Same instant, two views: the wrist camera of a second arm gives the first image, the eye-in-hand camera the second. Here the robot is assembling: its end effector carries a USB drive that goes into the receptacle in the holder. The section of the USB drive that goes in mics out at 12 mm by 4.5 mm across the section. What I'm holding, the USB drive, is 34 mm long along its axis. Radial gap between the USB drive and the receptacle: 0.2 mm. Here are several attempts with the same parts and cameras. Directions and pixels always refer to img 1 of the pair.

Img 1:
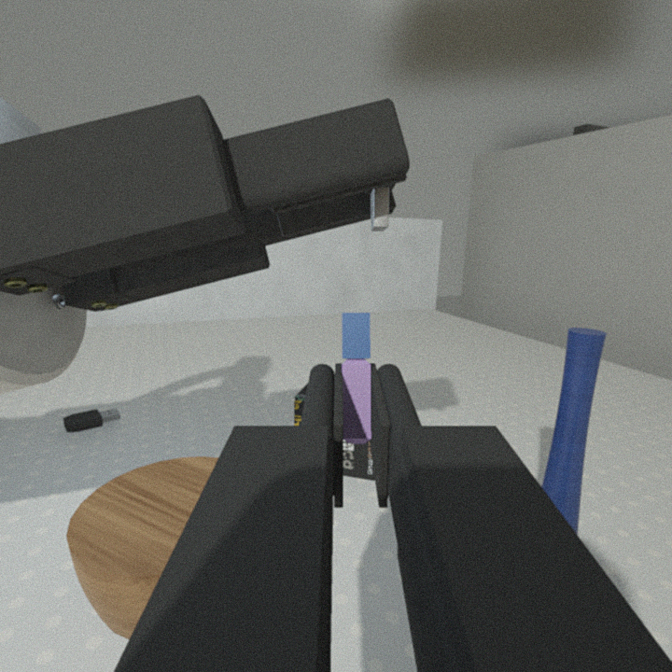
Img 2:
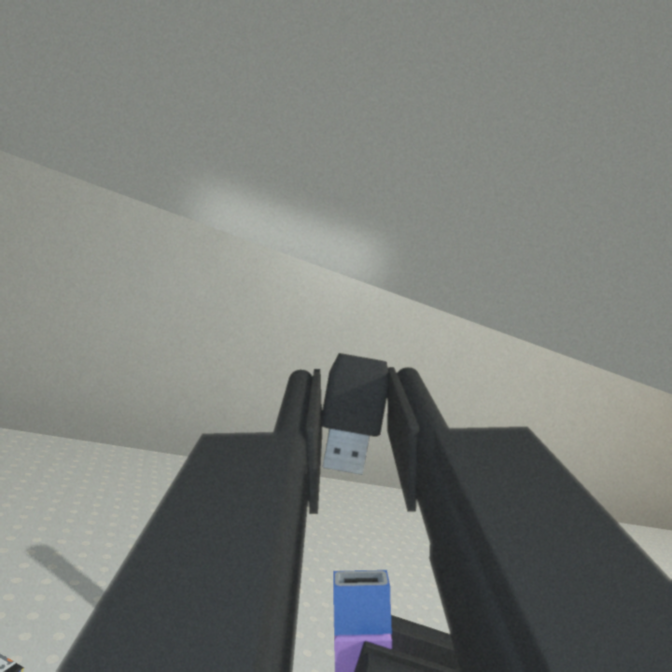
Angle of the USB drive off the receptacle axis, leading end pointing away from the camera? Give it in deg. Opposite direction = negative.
+11.3
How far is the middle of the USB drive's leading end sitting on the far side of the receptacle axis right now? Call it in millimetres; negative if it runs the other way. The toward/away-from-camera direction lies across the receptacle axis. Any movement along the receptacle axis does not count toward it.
+5.0
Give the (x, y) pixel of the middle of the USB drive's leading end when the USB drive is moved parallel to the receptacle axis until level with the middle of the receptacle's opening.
(379, 317)

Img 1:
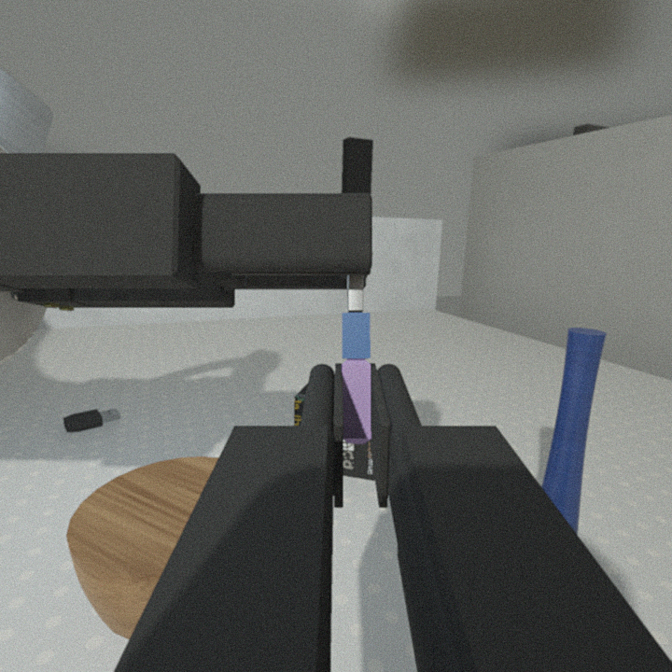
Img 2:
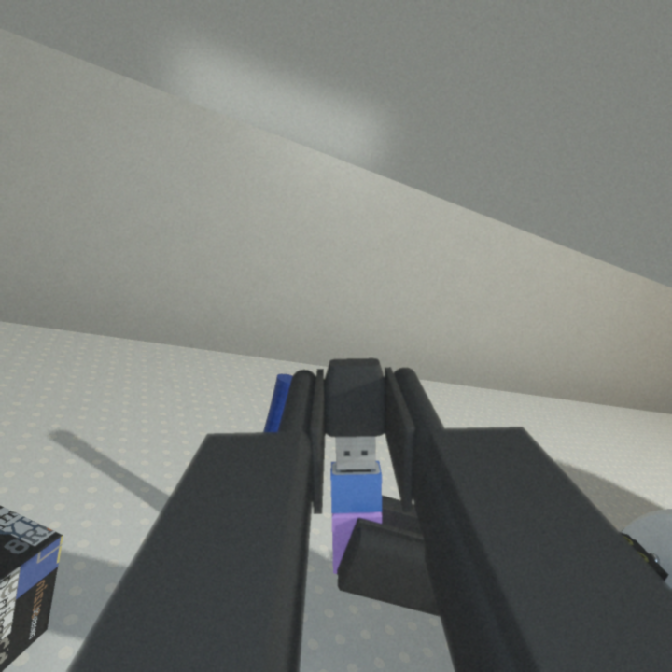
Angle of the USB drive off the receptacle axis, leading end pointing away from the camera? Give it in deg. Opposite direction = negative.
0.0
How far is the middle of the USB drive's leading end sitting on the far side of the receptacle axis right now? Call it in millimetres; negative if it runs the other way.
0.0
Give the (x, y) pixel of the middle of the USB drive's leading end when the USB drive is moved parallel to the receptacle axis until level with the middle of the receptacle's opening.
(355, 315)

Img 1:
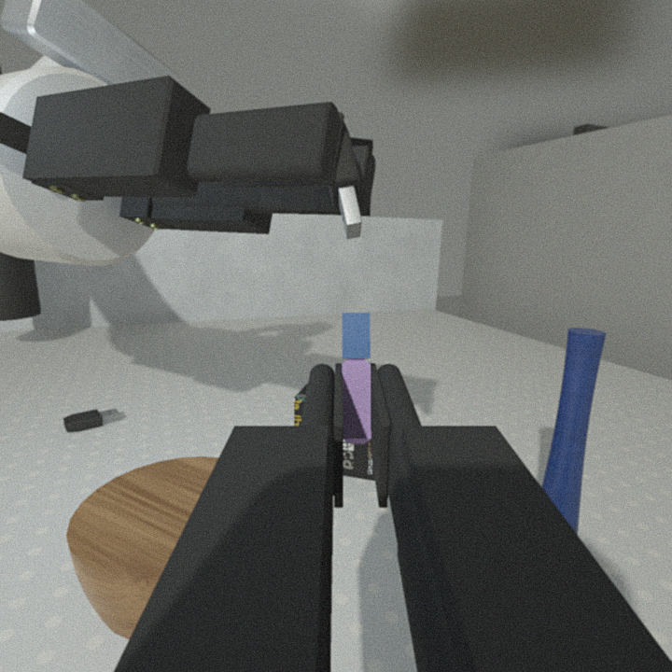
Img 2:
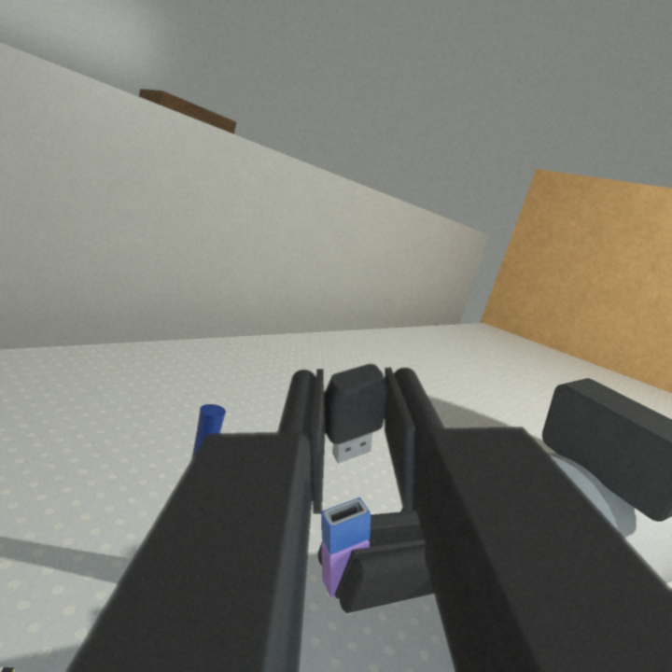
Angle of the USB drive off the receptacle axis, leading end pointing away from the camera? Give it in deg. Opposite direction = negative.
-3.5
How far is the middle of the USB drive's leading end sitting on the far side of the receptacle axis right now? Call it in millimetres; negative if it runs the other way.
-1.7
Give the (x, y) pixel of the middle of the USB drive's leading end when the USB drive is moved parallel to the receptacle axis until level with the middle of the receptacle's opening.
(354, 314)

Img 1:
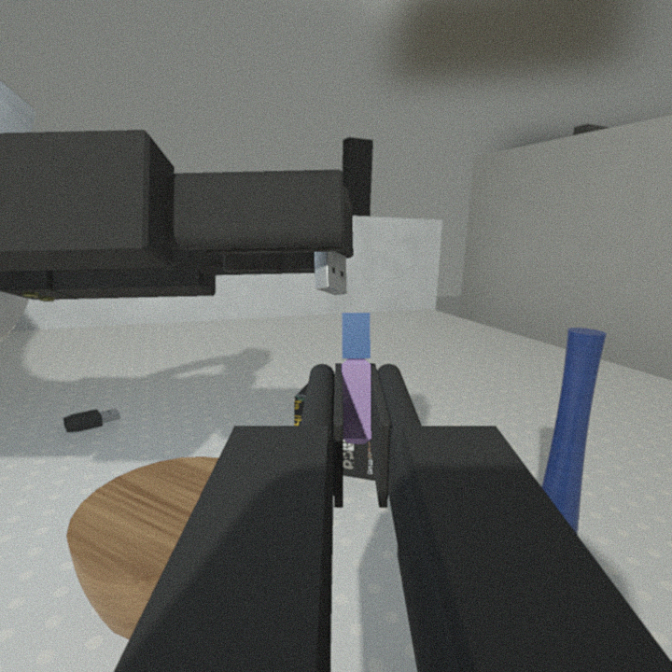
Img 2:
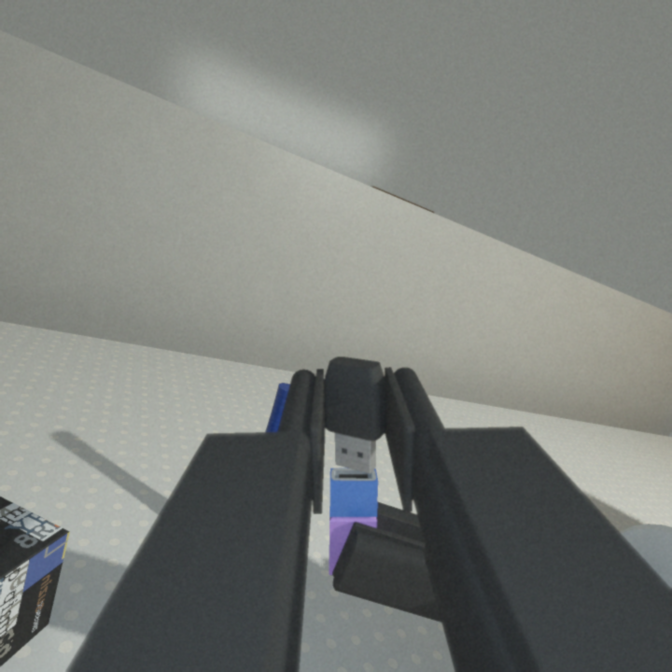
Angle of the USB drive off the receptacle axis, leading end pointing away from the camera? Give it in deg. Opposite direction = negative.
-2.0
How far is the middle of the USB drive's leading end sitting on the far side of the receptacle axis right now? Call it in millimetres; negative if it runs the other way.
-0.2
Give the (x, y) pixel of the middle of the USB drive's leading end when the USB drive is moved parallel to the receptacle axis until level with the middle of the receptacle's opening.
(331, 315)

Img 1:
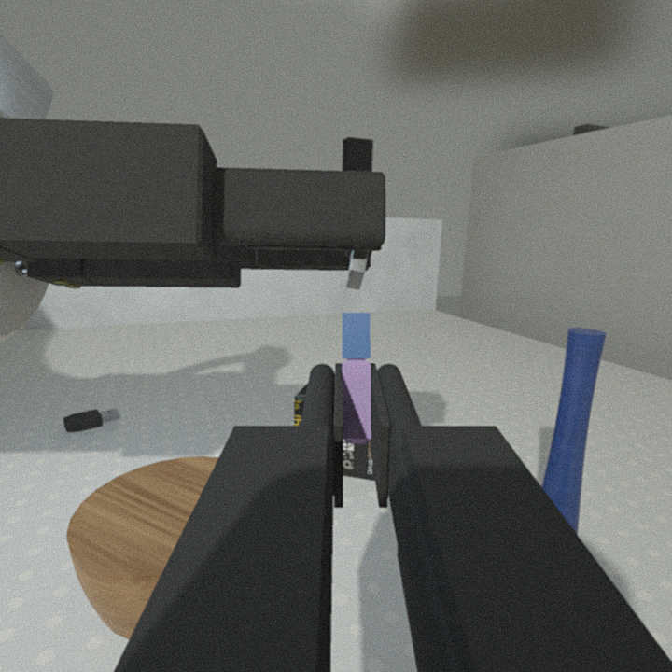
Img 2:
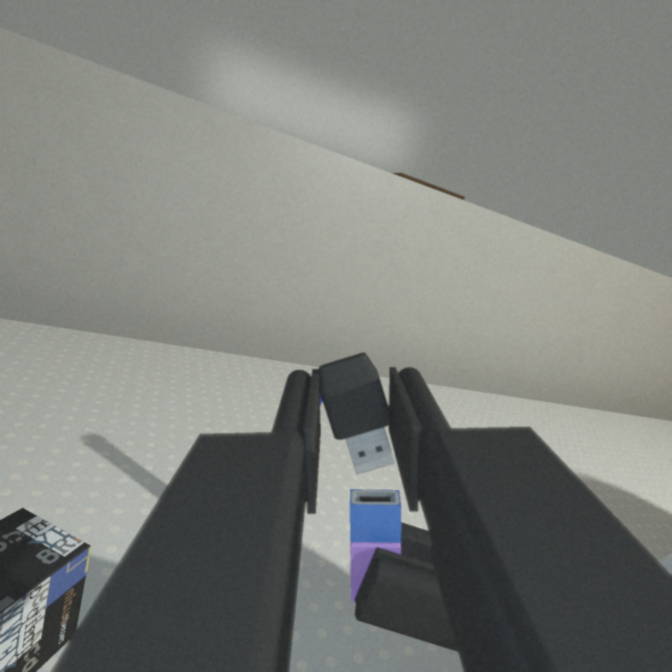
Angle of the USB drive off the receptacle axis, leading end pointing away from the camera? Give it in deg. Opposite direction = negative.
-17.3
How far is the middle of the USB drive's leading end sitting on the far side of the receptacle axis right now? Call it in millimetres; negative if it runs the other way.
-0.1
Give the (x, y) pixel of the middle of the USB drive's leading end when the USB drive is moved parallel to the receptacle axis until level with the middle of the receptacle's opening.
(355, 315)
